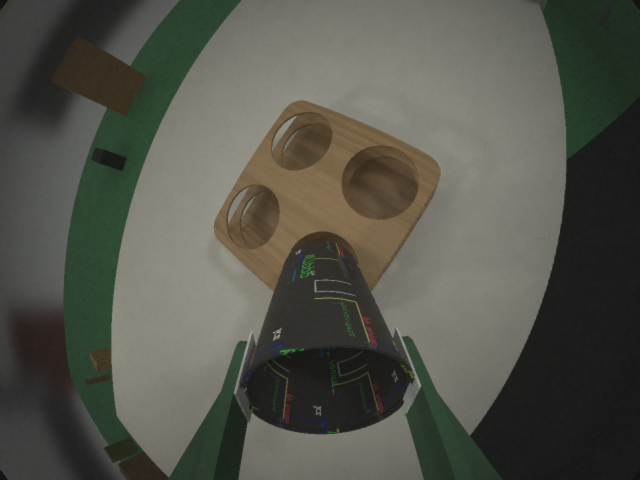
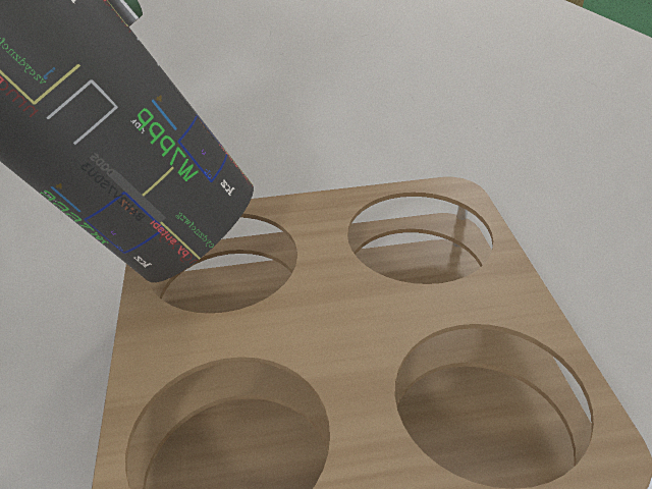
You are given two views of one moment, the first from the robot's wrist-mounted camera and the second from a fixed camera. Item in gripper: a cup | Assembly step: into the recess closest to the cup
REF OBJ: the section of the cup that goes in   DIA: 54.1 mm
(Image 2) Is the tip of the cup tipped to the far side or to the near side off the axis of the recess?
Near side

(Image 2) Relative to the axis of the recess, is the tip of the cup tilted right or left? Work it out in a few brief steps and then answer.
Tip at (198, 229)
50 mm back along its center line: (100, 128)
If it were straight, that would be at (172, 110)
The difference has a component of 78.7 px left
At about 3.08 px/mm, that's 78.7 / 3.08 = 25.6 mm
Its tail end leans asin(25.6 / 50) = 31° that way, so its tip points right
Answer: Right

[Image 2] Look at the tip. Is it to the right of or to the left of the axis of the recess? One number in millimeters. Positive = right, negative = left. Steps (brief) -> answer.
Tip at (198, 229), recess at (222, 258)
Gap along the axis ≈ 15.9 mm
Pushed straight in, it lands at (205, 260)
Its miss has a component of 17.3 px left
Scale that way ≈ 2.54 px/mm
Offset = 17.3 / 2.54 = 6.8 mm
Answer: -6.8
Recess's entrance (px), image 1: (320, 270)
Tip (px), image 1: (320, 276)
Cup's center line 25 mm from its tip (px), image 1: (321, 297)
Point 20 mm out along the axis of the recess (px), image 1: (310, 270)
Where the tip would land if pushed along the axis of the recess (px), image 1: (327, 275)

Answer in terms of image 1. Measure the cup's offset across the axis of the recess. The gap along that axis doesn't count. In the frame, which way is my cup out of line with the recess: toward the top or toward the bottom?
bottom

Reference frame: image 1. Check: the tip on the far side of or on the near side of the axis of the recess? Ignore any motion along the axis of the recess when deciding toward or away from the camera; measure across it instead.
Near side

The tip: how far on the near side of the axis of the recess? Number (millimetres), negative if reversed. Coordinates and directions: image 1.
+5.1
